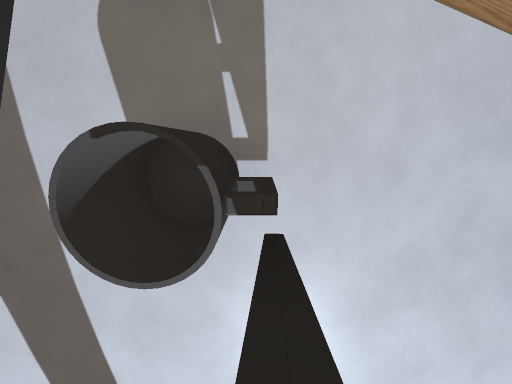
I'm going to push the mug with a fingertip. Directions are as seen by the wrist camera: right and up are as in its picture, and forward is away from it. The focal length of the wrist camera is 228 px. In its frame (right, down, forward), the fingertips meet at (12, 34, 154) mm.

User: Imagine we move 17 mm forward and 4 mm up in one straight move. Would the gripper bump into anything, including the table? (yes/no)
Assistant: no

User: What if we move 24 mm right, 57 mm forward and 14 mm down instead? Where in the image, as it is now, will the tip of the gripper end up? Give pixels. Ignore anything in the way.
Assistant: (294, 244)

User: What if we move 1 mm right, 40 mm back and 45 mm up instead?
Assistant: (281, 170)

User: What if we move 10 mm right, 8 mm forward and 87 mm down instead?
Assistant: (285, 362)
